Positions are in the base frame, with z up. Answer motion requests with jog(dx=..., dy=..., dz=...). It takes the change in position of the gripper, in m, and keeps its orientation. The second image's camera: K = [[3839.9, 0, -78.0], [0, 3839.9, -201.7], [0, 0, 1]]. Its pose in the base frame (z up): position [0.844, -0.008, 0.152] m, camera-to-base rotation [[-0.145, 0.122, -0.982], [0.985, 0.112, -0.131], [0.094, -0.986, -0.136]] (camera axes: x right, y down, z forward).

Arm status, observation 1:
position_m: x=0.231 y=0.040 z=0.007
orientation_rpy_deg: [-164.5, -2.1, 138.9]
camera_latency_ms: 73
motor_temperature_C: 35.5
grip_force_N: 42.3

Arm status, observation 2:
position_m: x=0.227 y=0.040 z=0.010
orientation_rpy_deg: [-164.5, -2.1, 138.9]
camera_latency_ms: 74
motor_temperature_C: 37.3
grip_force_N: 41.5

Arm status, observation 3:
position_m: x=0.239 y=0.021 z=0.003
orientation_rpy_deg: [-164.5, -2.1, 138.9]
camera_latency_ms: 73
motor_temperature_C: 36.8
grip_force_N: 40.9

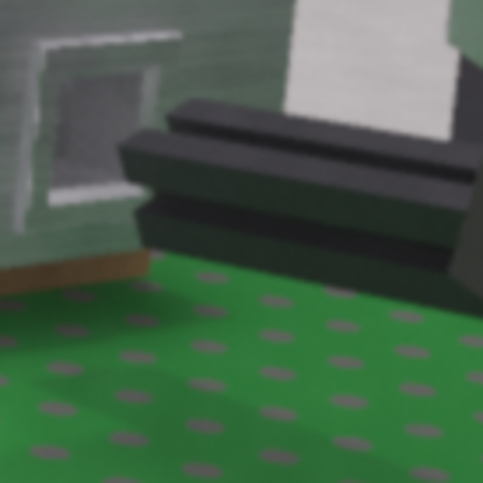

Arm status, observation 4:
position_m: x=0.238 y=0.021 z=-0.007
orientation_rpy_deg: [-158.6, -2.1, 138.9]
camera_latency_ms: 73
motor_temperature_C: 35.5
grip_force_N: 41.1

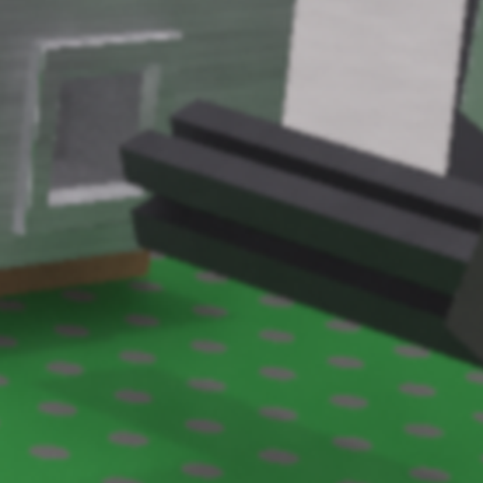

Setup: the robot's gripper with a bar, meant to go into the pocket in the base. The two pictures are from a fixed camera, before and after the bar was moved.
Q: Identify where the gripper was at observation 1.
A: x=0.231 y=0.040 z=0.007
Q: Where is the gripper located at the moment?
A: x=0.238 y=0.021 z=-0.007
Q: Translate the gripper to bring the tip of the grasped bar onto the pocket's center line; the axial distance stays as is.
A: jog(dx=0.000, dy=0.000, dz=0.003)
